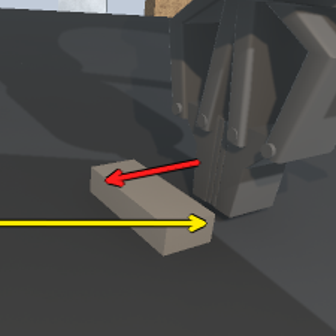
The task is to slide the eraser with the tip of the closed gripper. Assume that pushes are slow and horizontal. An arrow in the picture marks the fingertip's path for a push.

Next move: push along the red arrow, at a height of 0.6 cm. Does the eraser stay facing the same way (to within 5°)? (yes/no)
no
